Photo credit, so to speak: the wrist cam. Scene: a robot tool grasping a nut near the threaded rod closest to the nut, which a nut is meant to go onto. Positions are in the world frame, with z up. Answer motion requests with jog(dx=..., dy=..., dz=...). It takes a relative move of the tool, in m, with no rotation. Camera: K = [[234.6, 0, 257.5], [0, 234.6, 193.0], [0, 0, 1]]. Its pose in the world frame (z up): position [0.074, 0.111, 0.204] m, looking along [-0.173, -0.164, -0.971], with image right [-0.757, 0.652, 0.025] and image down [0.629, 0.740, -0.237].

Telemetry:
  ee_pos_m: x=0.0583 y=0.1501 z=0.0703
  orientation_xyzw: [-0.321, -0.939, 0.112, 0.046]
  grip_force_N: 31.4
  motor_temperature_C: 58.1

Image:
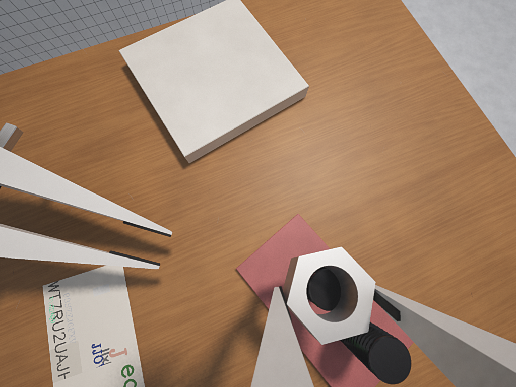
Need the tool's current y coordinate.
0.1501
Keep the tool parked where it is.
jog(dx=0.0000, dy=0.0000, dz=0.0000)
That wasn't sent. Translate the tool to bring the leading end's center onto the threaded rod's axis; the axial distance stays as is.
jog(dx=-0.0048, dy=0.0052, dz=0.0000)
